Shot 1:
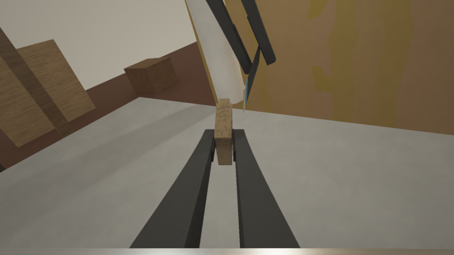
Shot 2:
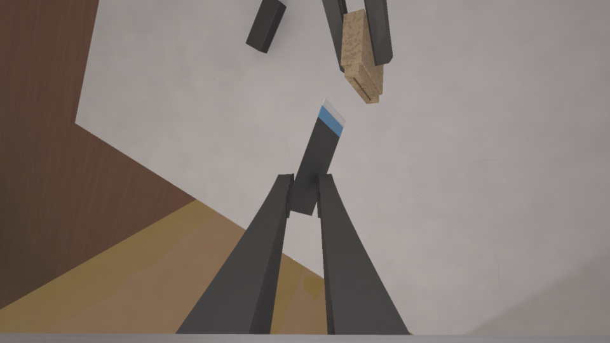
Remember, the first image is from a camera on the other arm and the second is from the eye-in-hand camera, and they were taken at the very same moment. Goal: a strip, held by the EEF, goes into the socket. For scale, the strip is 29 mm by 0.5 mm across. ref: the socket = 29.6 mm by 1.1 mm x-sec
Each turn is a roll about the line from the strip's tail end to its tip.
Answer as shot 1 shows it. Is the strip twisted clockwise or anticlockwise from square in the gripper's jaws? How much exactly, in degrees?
clockwise, 28 deg
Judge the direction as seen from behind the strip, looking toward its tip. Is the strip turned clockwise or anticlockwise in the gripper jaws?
anticlockwise
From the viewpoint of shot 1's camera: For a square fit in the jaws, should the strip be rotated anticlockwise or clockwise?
anticlockwise
